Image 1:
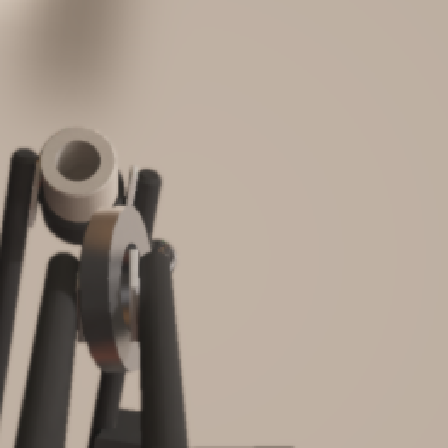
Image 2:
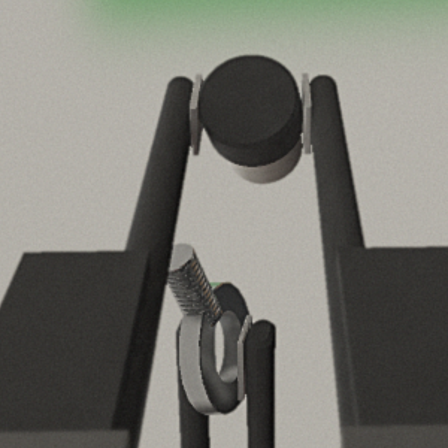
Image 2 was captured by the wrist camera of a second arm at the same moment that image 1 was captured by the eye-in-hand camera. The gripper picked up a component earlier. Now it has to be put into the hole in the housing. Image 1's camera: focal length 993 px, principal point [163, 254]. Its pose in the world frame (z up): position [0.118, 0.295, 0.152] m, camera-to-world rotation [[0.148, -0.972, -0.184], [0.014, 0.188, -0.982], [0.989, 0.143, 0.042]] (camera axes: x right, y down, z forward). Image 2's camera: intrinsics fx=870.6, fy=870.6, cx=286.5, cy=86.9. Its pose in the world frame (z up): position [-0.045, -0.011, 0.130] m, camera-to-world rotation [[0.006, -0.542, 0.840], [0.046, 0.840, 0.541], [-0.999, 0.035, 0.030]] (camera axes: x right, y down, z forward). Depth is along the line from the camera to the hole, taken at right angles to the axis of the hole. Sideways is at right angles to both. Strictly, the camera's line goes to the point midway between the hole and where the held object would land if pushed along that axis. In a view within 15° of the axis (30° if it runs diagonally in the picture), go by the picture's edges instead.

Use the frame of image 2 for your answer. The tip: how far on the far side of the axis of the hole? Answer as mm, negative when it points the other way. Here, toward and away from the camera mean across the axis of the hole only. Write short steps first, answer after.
Image 2: tip at [175, 255], hole at [264, 148]
Image 1: tip at [157, 258], hole at [77, 160]
Let g be the gap along the axis, d the offset away from image 2's camera, and s the offset to the right in image 2
s ≈ -25.9 mm
In image 2 it looks 14.4 mm out along the axis: 0.39 g - 0.9 d - 0.17 s = 14.4
In image 1 it looks -20.0 mm out along the axis: 0.44 g + 0.66 d + 0.61 s = -20.0
Solving: g = 4.3 mm, d = -9.2 mm
Answer: -9.2

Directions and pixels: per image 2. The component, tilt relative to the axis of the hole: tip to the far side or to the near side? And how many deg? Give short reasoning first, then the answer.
Tip at [175, 255]
30 mm back along its center line: [223, 357]
If it were straight, that would be at [204, 289]
The difference has a component of 74.5 px to the near side
At about 4.43 px/mm, that's 74.5 / 4.43 = 16.8 mm
Its back end leans asin(16.8 / 30) = 34° that way, so its tip points to the far side
Answer: 34° to the far side
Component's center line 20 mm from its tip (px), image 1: [129, 280]
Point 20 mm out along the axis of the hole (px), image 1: [71, 112]
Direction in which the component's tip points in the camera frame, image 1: [0.23, -0.18, 0.96]
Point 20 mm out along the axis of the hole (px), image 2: [276, 181]
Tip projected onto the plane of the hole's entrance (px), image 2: [171, 250]
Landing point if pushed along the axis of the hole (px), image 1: [156, 266]

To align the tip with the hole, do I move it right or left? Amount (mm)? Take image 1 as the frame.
14.7 mm left

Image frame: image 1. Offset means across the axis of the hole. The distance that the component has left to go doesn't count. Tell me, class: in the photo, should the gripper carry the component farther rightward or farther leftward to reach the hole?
It should carry it farther leftward.

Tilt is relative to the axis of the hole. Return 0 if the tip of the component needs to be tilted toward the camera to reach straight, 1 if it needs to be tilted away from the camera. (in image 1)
0

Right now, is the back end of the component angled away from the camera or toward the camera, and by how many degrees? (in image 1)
Toward the camera, 31 degrees

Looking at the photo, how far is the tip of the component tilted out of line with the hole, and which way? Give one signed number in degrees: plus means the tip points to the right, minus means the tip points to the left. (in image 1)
16°

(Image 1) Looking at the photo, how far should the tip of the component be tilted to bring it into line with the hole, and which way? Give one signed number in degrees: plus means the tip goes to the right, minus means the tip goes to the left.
-16°
